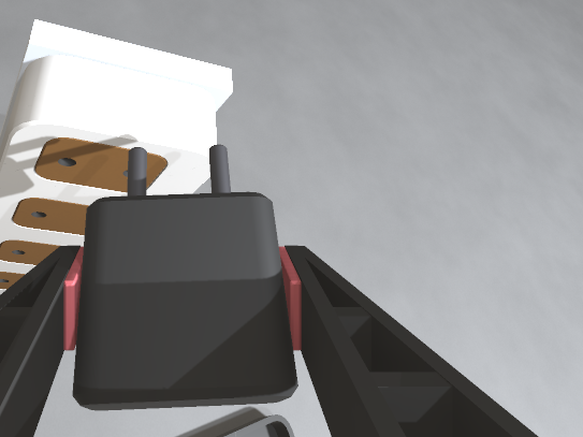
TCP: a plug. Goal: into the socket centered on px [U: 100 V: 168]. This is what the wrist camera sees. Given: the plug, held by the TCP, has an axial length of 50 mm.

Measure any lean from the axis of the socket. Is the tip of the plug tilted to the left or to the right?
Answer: The tip is tilted to the left.
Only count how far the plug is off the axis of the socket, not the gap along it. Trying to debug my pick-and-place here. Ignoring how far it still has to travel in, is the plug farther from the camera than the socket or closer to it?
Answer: Closer
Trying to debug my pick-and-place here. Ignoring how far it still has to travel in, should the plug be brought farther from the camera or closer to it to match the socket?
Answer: Farther
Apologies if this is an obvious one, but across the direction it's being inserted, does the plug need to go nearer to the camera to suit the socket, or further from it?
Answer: further
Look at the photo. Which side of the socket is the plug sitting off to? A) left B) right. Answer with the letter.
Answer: B
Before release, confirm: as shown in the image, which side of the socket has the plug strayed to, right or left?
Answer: Right
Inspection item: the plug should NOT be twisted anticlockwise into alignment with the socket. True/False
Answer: True
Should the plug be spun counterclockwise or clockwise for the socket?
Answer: Clockwise
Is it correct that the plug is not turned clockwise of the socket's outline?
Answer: Yes
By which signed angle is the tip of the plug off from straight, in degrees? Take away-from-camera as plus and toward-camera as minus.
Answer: -2°
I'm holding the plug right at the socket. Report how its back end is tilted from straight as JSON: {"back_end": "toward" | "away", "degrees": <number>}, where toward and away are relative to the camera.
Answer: {"back_end": "away", "degrees": 2}
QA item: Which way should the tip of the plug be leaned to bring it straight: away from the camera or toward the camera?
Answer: The tip should be leaned 2° away from the camera.
